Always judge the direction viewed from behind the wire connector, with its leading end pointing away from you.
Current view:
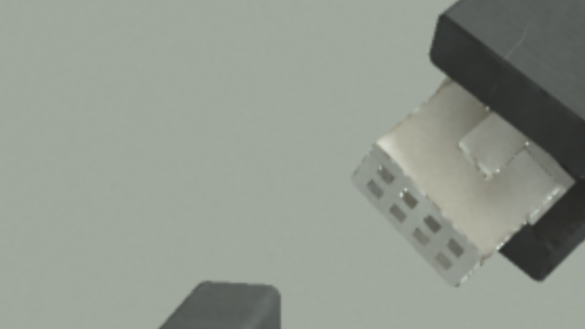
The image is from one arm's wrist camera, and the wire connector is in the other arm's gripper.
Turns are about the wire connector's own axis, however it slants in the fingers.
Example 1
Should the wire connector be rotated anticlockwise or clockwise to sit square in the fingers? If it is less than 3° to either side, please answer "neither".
clockwise

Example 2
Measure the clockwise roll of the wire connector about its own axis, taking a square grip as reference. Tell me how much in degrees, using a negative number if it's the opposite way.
-14
